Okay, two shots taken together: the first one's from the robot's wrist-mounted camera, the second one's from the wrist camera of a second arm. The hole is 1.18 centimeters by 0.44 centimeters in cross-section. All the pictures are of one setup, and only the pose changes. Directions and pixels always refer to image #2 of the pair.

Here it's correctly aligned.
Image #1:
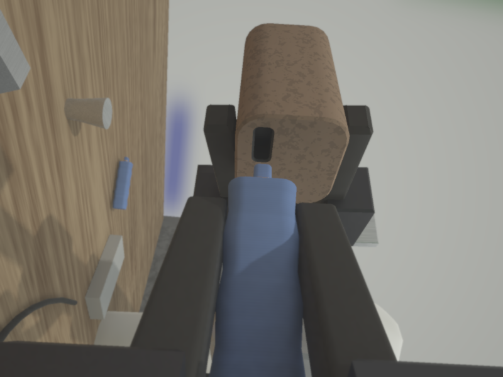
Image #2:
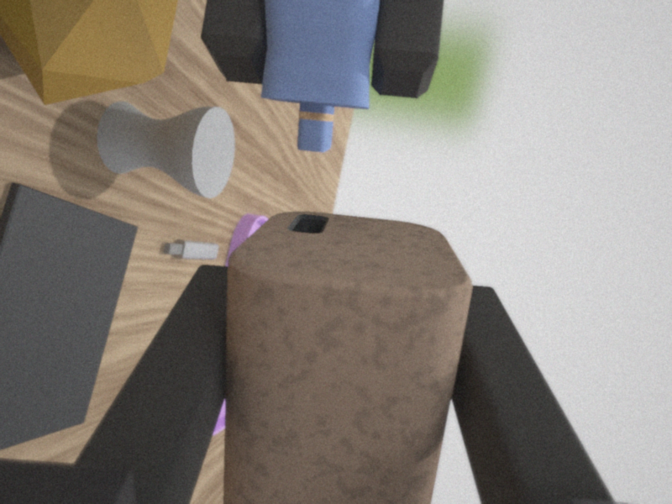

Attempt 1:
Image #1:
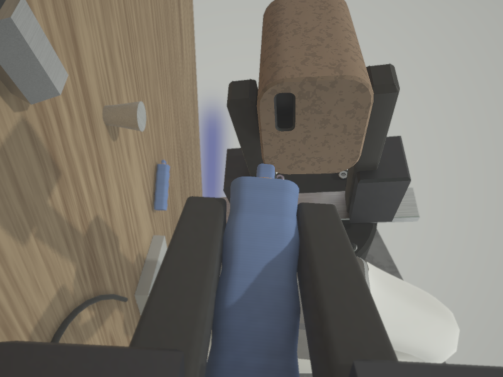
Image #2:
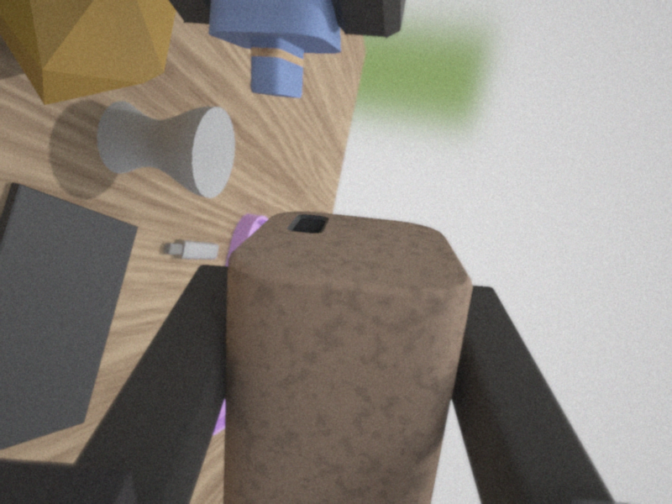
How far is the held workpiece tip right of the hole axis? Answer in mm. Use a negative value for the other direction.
-6.0

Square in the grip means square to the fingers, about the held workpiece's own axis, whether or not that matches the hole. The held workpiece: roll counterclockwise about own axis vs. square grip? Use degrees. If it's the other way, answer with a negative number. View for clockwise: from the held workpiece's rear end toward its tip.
0.0

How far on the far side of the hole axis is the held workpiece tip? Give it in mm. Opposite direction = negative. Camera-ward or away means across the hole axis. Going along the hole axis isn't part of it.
-3.9

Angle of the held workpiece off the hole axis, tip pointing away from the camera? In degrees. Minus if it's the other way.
0.2

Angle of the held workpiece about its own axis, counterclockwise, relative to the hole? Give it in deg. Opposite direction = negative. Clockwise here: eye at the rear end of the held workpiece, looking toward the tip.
-7.7

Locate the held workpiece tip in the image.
(277, 95)

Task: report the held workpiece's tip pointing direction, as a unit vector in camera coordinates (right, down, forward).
[-0.06, 0.95, 0.29]

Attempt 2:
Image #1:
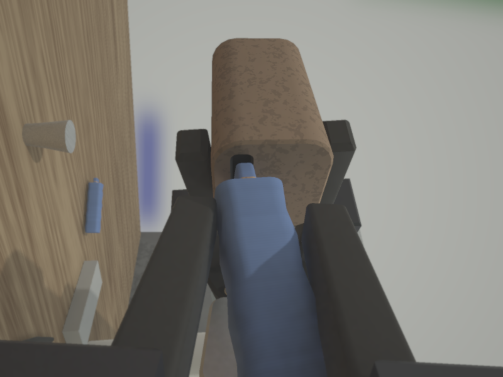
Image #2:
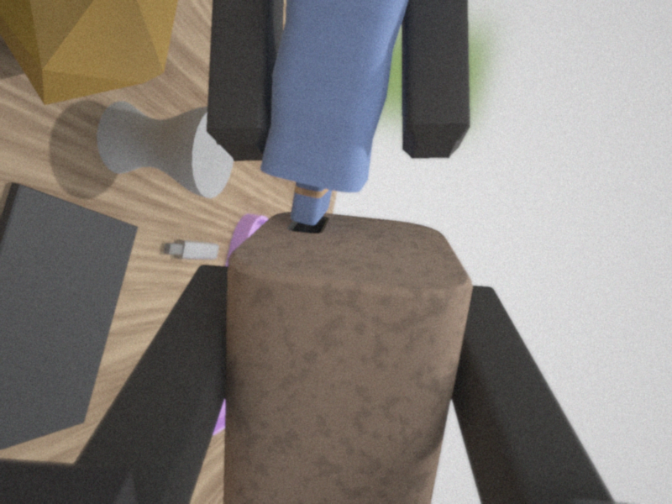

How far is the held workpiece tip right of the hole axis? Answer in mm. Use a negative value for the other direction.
0.0

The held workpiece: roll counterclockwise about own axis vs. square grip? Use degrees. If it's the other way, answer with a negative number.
-6.0

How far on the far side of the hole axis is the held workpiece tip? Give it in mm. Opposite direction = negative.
0.1

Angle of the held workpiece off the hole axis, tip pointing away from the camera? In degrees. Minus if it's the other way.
5.0

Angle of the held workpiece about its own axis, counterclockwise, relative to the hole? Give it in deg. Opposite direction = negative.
-5.3

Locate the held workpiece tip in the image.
(310, 213)

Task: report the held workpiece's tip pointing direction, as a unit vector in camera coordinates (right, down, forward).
[-0.19, 0.91, 0.36]

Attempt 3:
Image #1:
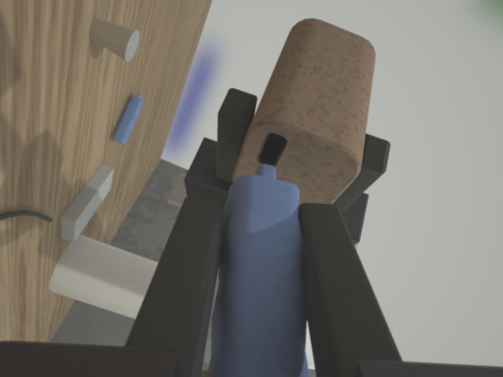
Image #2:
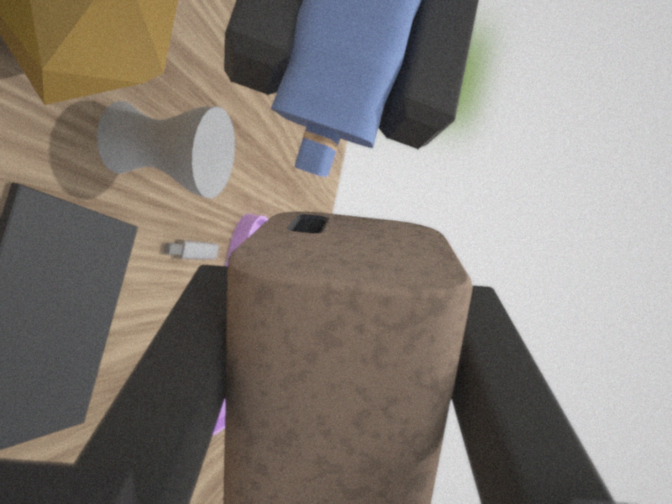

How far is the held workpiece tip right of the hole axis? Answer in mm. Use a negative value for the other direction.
-0.2

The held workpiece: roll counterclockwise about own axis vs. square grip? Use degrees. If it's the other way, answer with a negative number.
-14.1

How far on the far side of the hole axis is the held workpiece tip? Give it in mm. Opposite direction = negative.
-1.5

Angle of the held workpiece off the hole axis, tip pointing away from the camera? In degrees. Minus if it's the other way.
-5.3

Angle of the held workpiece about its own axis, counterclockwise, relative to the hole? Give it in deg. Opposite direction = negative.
-2.1

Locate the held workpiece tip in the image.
(311, 172)

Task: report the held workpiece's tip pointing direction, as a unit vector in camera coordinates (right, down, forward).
[-0.32, 0.93, 0.18]
